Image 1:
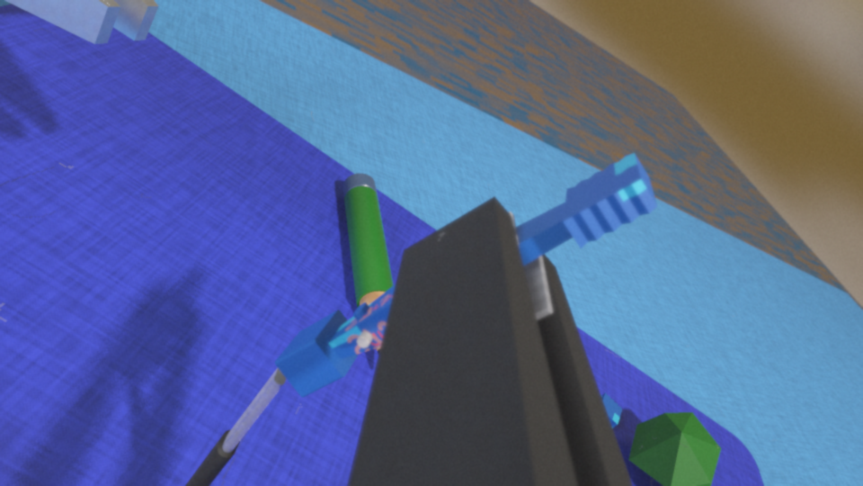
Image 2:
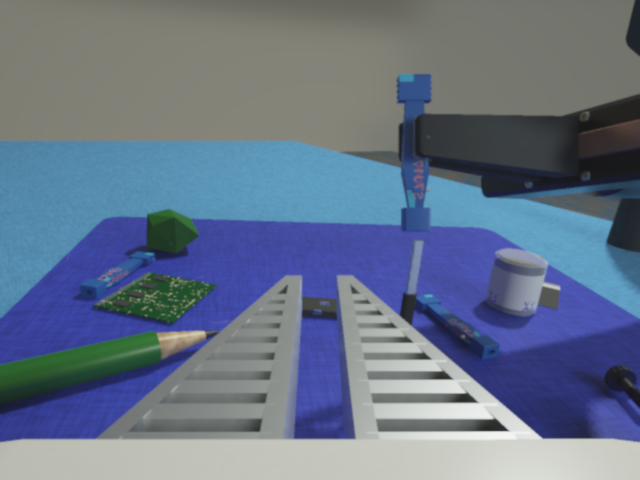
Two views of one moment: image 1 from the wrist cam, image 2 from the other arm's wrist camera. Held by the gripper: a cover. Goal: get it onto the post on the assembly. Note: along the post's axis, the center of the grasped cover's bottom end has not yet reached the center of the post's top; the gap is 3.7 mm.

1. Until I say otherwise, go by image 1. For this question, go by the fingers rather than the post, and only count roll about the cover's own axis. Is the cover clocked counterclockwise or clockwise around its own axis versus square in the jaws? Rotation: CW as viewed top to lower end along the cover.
Clockwise
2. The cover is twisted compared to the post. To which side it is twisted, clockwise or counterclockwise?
Clockwise
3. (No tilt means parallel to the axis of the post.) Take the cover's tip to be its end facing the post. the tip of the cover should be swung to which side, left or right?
right
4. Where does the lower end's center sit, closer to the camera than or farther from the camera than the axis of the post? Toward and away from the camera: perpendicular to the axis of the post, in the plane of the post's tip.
Farther
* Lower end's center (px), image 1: (300, 363)
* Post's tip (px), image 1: (282, 374)
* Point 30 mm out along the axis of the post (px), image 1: (357, 275)
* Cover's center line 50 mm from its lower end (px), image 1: (523, 243)
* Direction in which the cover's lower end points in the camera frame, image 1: [-0.79, 0.46, 0.40]
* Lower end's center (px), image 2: (415, 231)
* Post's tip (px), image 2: (418, 240)
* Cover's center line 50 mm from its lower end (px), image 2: (414, 121)
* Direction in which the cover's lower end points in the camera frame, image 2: [0.01, 1.00, 0.00]
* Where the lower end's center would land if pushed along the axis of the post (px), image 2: (414, 238)
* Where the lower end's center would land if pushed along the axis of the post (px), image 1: (292, 374)
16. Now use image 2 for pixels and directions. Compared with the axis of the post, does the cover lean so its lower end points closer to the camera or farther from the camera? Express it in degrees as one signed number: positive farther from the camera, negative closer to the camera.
-17
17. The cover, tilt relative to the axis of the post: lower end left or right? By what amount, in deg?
Right, 9°
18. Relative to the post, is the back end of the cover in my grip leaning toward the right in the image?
No
